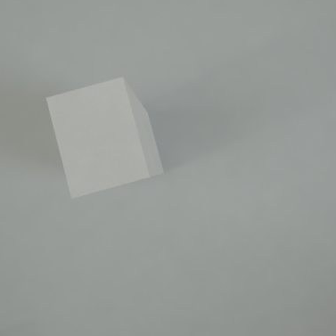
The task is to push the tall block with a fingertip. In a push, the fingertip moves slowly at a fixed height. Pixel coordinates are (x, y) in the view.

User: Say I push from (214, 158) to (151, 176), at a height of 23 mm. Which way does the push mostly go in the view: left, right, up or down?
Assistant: left

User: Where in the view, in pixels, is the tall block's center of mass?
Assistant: (119, 144)

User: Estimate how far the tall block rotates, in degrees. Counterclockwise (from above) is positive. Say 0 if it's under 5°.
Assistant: -16
